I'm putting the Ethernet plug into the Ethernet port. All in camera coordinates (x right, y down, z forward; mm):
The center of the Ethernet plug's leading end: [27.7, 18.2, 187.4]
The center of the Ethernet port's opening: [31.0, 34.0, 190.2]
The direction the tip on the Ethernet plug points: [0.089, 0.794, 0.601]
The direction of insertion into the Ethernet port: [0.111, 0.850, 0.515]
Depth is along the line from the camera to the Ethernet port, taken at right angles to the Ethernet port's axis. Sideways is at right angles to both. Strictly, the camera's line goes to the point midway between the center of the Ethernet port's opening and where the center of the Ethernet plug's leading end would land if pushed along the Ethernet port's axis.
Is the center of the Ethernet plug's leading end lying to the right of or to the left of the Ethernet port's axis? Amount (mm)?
left, 2 mm
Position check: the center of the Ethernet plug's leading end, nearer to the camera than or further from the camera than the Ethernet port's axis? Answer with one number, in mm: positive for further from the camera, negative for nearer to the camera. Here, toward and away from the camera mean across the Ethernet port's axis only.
6
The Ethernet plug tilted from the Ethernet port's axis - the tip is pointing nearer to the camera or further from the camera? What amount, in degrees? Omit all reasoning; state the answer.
further, 6 degrees
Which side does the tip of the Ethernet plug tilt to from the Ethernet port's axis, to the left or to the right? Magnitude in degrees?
left, 2 degrees
